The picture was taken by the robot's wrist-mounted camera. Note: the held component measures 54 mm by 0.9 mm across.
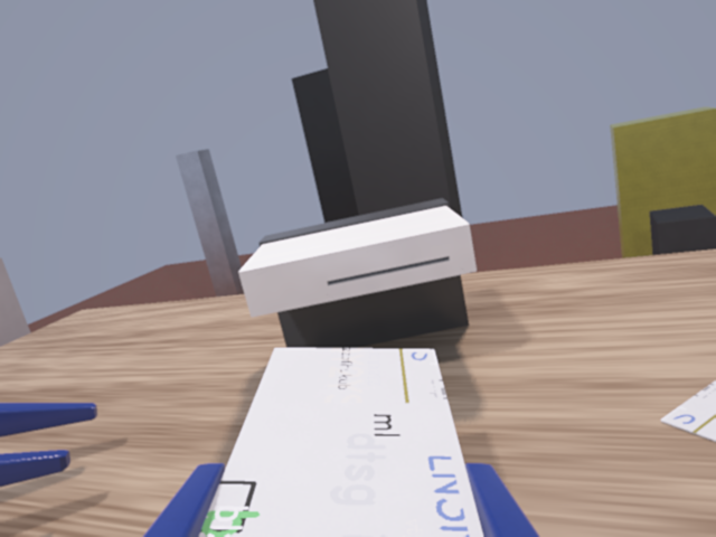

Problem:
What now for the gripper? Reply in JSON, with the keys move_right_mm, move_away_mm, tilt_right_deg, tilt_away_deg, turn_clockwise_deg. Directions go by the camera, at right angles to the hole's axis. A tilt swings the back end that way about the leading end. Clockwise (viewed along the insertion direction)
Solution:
{"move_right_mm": 15.9, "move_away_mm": -10.9, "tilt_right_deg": 2, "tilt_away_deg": -3, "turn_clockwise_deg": -12}

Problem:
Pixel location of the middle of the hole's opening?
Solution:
(387, 271)

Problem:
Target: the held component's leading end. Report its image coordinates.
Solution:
(354, 349)

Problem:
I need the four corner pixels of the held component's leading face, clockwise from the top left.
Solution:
(279, 347), (429, 349), (429, 351), (279, 350)

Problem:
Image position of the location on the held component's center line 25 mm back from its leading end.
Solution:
(351, 386)

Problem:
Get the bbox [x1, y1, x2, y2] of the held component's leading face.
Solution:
[279, 347, 429, 351]

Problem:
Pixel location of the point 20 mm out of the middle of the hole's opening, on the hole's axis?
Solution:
(390, 283)

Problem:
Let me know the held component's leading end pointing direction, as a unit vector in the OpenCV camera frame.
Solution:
[0.02, -0.29, 0.96]

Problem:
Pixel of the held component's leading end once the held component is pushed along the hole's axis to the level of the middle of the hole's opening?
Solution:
(354, 298)
